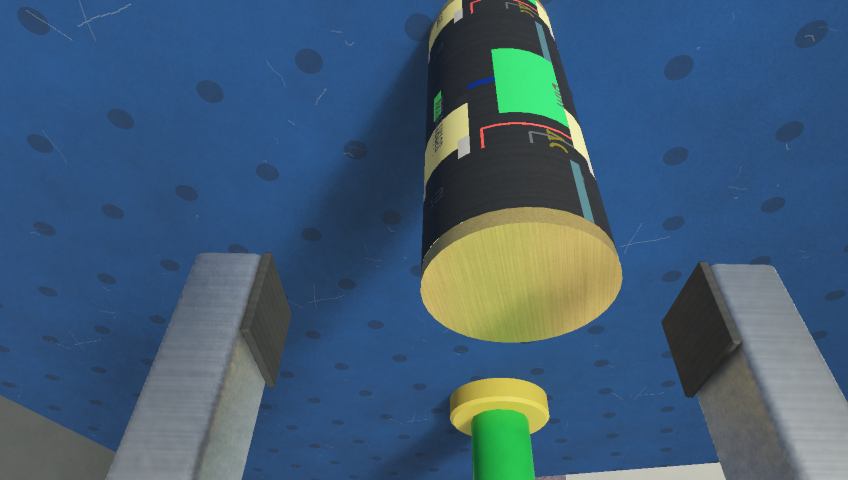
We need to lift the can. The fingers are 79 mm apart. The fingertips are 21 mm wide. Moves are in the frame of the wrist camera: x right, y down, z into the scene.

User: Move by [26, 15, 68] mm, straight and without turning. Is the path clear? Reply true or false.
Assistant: true

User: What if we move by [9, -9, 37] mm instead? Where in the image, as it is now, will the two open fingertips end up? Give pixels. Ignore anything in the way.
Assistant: [354, 240] and [646, 246]

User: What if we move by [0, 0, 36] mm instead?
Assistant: [318, 273] and [612, 279]
